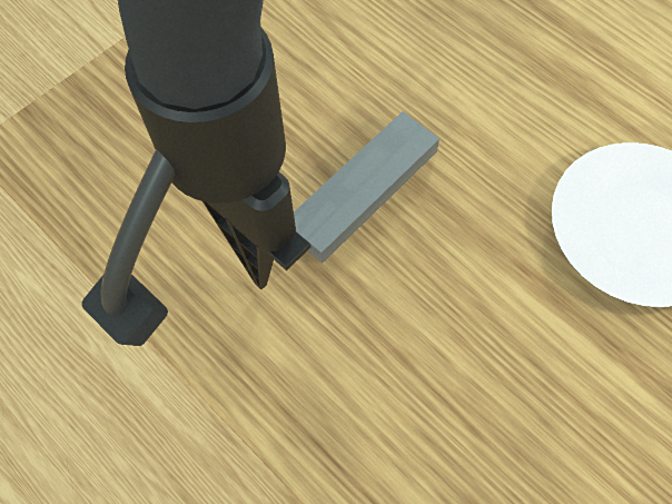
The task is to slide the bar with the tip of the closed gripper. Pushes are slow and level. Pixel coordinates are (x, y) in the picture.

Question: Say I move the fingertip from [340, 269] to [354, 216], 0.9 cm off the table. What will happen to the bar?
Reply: It slides, and turns clockwise by about 10° (seen from above).
